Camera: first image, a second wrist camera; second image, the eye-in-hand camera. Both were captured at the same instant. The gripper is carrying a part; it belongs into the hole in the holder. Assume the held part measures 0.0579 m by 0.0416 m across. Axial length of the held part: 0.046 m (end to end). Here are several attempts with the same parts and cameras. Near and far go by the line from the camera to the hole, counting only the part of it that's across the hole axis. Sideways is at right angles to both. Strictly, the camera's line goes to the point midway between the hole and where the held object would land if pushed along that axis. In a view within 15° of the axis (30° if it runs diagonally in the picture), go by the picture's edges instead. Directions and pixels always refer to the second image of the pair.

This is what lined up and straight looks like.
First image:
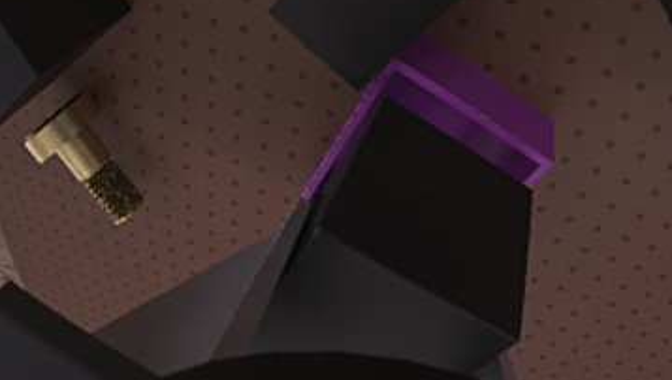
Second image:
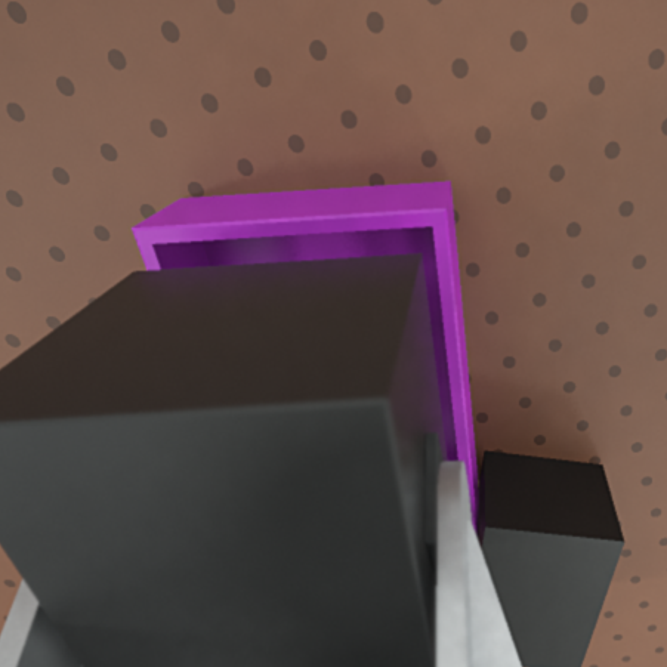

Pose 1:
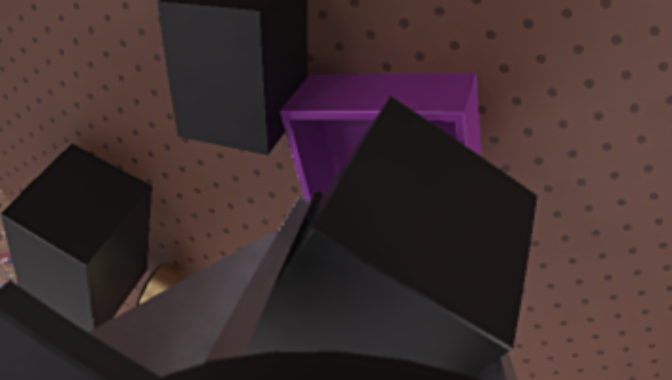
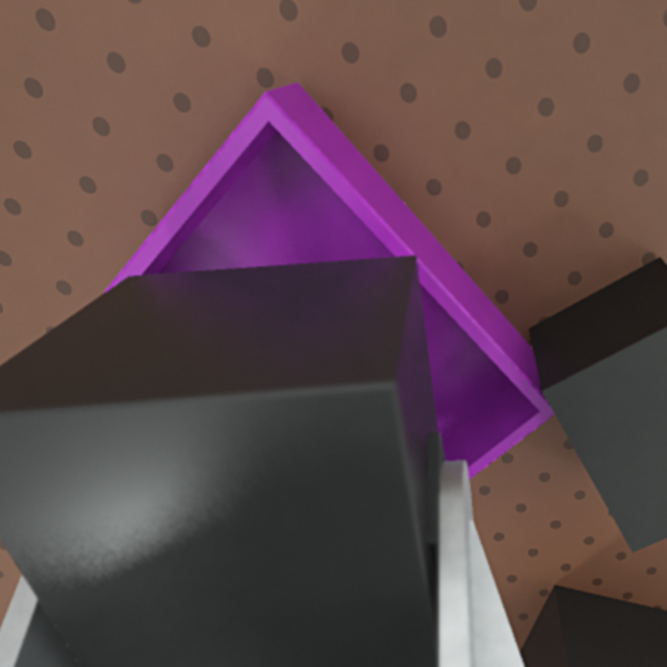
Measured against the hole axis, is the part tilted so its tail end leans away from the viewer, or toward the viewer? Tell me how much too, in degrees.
toward, 1.4°
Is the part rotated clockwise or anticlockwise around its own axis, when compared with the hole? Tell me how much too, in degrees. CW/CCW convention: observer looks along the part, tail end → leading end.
clockwise, 37.7°
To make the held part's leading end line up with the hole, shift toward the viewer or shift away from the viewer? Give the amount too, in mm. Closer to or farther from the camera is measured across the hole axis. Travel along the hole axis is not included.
toward, 10 mm
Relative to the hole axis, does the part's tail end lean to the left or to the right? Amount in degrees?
right, 0.5°
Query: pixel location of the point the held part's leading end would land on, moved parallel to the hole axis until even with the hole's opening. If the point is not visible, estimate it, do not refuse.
(324, 420)

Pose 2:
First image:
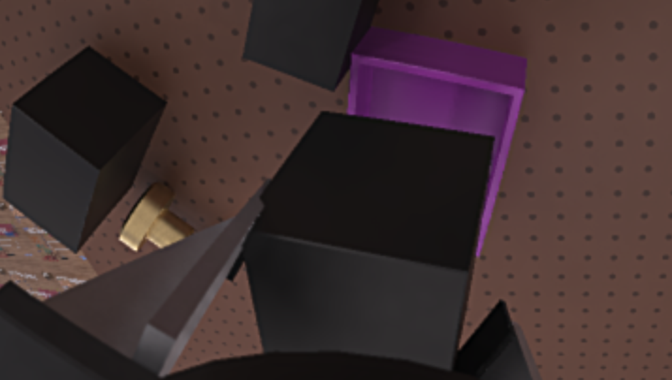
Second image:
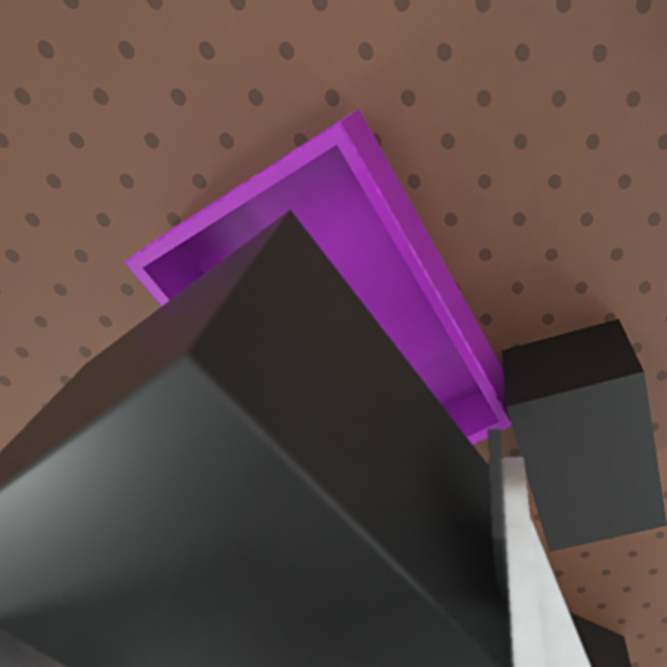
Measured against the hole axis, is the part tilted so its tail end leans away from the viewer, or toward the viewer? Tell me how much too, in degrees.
away, 0.8°
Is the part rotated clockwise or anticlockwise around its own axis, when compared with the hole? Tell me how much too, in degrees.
anticlockwise, 4.4°
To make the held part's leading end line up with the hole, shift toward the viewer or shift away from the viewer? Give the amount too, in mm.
toward, 2 mm
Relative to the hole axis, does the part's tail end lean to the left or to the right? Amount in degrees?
right, 2.3°
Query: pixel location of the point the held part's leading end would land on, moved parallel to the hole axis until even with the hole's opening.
(344, 362)
